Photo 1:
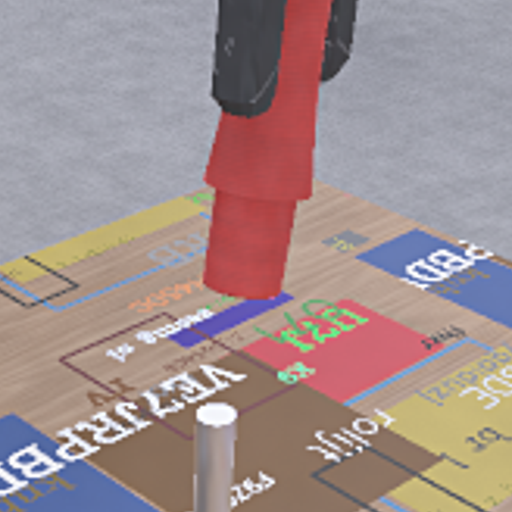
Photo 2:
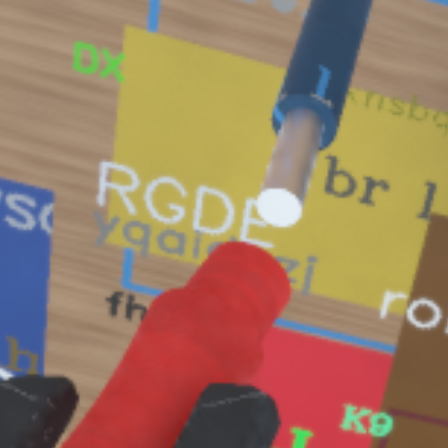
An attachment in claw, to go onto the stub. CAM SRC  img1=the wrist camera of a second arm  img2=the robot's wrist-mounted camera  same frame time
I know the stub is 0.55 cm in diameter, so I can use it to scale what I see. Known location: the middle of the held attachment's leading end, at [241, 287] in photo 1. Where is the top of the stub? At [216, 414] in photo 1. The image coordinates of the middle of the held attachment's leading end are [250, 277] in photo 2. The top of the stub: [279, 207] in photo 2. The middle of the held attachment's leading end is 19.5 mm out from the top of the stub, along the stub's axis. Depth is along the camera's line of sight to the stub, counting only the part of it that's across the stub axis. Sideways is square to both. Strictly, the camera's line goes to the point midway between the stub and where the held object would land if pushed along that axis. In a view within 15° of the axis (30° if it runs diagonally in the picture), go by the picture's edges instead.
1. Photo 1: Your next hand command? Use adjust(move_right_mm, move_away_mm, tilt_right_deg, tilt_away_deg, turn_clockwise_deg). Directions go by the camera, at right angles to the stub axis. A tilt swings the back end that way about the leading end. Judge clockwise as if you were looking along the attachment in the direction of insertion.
adjust(-2.5, 1.7, -6, -12, 0)
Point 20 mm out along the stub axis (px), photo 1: [222, 277]
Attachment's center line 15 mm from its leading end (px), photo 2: [192, 356]
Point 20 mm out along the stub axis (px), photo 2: [250, 301]
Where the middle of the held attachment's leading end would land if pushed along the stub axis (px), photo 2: [278, 186]
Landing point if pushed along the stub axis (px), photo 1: [233, 421]
